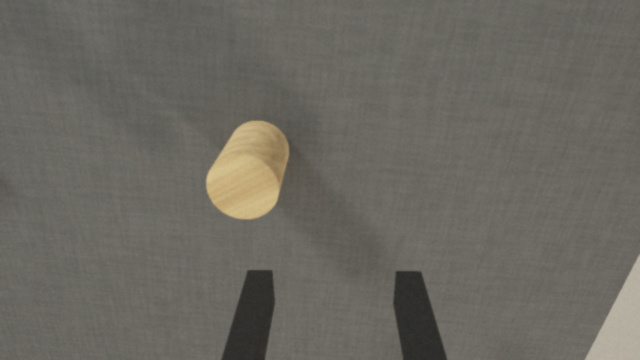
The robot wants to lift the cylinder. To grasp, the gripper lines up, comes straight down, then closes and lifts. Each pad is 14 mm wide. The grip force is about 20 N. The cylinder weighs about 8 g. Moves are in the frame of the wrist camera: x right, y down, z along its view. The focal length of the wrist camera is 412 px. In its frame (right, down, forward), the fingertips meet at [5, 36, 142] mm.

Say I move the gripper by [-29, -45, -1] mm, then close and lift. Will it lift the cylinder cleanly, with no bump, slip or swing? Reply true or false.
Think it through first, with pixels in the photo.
Open fingertips: [191, 154] and [310, 154]
Their height above the table: 17 mm
Way in: clear.
The fingers overlap it by 16 mm from their tips.
Width at the pads: 22 mm
Once gripped, the pads press on it head-on.
Weight: about 8 g
Center of mass: [251, 166], 6 mm horizontally from the middle of where it's gripped
The pads can hold that.
Answer: true

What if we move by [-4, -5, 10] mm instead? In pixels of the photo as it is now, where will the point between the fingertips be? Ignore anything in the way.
[323, 263]

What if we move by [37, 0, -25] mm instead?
[465, 305]

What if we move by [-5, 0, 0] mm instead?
[320, 283]
